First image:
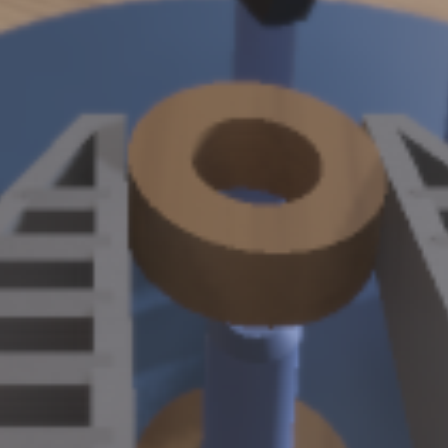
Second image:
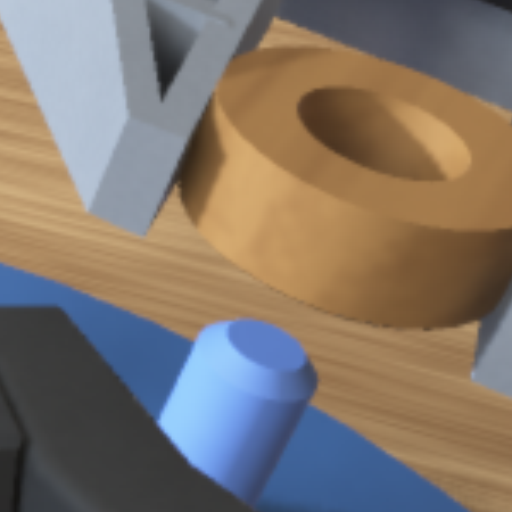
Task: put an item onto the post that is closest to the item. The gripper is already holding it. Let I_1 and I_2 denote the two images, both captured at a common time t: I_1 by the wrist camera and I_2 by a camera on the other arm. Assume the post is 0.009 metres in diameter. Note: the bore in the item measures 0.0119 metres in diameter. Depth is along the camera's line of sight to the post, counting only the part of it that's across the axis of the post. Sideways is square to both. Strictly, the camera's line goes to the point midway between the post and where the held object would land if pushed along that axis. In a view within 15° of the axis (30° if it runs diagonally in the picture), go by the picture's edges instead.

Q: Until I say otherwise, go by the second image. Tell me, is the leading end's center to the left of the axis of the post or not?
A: no

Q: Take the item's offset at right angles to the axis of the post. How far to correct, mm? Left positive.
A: 1 mm

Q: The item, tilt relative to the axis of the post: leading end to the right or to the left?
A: right

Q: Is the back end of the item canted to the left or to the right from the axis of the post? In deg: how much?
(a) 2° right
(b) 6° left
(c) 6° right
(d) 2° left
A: d
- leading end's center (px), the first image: (248, 232)
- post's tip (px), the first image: (253, 312)
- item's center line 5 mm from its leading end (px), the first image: (253, 189)
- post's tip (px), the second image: (266, 344)
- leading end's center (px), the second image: (338, 232)
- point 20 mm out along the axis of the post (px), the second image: (377, 121)
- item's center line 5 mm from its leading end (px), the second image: (364, 174)
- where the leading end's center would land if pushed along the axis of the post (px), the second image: (281, 345)
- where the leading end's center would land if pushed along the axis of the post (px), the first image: (244, 318)

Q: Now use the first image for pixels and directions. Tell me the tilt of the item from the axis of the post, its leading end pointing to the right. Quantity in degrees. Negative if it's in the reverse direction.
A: -2

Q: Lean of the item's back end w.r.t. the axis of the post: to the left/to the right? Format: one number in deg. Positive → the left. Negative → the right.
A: -2
